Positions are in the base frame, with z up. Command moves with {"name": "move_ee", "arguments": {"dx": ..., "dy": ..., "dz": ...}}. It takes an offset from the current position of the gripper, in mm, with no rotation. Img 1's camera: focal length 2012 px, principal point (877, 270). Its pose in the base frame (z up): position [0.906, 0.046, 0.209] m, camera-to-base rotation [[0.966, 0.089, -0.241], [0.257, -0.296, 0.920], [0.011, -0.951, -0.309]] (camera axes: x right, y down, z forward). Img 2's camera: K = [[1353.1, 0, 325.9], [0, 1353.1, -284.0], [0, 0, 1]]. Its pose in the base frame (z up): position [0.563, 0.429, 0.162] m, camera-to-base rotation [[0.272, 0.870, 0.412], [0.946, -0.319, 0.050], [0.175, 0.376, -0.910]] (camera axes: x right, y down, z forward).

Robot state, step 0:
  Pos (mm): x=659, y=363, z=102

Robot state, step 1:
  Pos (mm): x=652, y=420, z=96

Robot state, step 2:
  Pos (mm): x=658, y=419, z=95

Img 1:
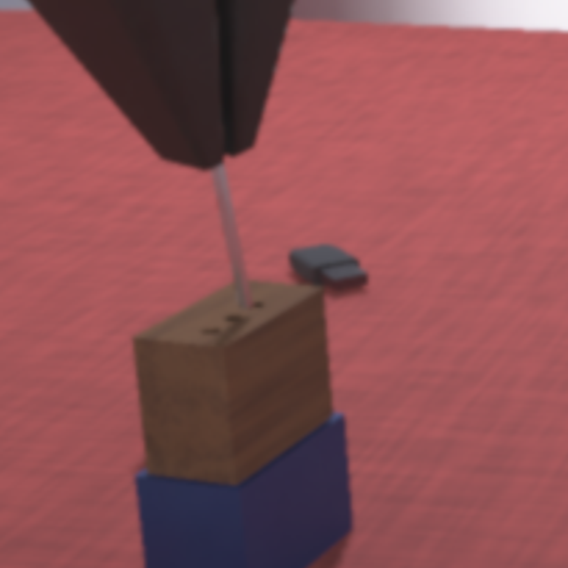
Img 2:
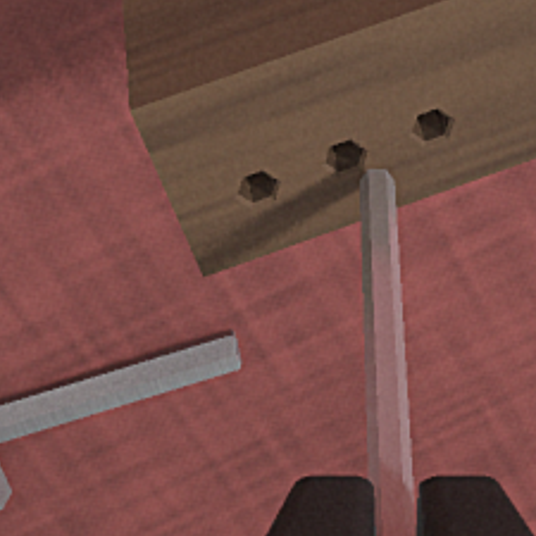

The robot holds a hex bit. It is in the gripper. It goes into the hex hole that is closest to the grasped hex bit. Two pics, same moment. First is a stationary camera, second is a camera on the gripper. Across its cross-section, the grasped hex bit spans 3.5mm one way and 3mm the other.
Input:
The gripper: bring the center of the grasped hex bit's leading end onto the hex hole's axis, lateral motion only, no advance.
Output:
{"name": "move_ee", "arguments": {"dx": -2, "dy": -2, "dz": 0}}
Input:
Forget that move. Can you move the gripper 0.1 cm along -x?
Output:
{"name": "move_ee", "arguments": {"dx": -1, "dy": 0, "dz": 0}}
